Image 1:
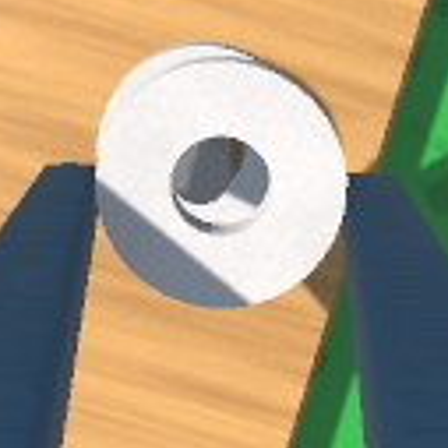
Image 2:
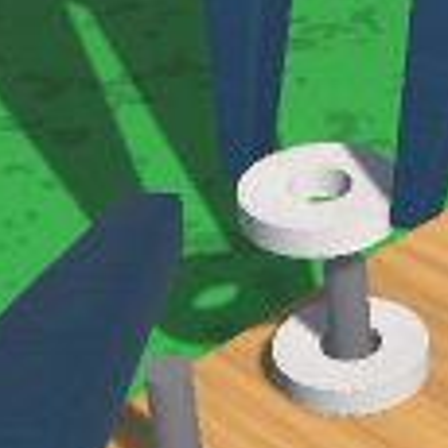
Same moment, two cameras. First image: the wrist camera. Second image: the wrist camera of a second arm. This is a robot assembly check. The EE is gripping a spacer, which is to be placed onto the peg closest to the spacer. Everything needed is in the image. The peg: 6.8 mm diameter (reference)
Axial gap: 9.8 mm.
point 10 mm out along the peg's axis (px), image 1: [198, 192]
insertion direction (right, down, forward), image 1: [0.04, -0.11, 0.99]
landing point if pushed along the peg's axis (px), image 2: [326, 265]
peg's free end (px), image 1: [199, 174]
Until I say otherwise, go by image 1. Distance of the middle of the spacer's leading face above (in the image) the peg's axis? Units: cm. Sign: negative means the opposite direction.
0.16
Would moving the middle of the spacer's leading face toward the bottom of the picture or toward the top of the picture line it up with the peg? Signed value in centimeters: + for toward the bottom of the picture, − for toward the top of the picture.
0.16
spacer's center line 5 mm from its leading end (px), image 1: [220, 185]
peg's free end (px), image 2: [344, 263]
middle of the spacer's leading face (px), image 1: [221, 176]
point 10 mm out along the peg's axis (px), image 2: [340, 210]
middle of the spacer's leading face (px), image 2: [322, 213]
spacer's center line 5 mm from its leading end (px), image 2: [320, 186]
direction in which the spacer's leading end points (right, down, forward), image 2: [0.02, 0.88, 0.48]
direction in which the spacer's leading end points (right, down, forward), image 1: [0.04, -0.11, 0.99]
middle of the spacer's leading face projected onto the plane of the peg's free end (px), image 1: [221, 159]
